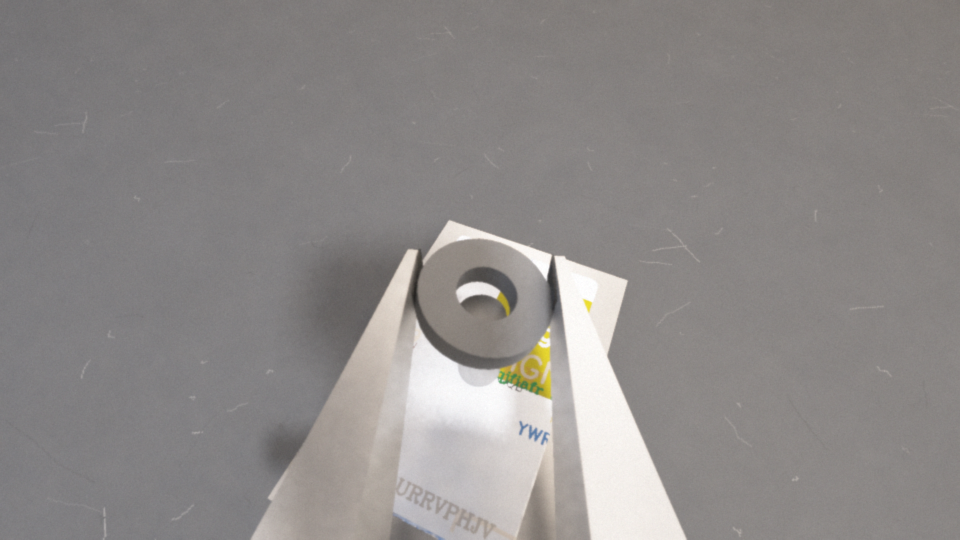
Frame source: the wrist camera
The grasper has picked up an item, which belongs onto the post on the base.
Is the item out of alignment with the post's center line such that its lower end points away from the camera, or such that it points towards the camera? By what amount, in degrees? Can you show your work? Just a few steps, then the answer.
Lower end at (480, 307)
10 mm back along its center line: (488, 290)
If it were straight, that would be at (481, 289)
The difference has a component of 0.3 px towards the camera
At about 2.86 px/mm, that's 0.3 / 2.86 = 0.1 mm
Its top leans asin(0.1 / 10) = 1° that way, so its lower end points away from the camera
Answer: 1° away
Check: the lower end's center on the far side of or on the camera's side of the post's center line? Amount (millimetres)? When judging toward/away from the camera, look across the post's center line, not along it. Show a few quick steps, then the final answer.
Lower end at (480, 307), post at (480, 316)
Gap along the axis ≈ 5.6 mm
Pushed straight on, it lands at (480, 316)
Its miss has a component of 0.2 px towards the camera
Scale that way ≈ 2.71 px/mm
Offset = 0.2 / 2.71 = 0.1 mm
Answer: 0.1 mm to the camera's side
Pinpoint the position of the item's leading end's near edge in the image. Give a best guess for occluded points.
(478, 369)
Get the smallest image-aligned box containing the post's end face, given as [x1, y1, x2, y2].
[454, 294, 506, 339]
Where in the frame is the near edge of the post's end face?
(479, 339)
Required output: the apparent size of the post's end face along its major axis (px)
52
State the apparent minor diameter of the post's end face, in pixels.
45
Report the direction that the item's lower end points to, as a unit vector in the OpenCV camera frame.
[-0.22, 0.56, 0.80]
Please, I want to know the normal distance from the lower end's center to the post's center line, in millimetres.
0.1
